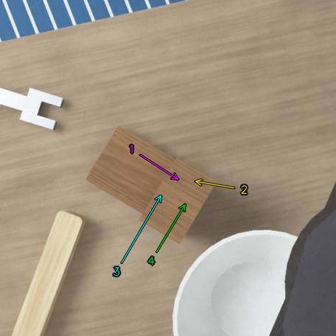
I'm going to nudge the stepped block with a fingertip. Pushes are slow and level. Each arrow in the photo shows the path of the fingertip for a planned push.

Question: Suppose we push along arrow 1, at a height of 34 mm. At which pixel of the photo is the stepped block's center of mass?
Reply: (162, 189)

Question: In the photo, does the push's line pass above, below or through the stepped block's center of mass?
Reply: Above it

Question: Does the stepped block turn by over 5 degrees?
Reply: Yes
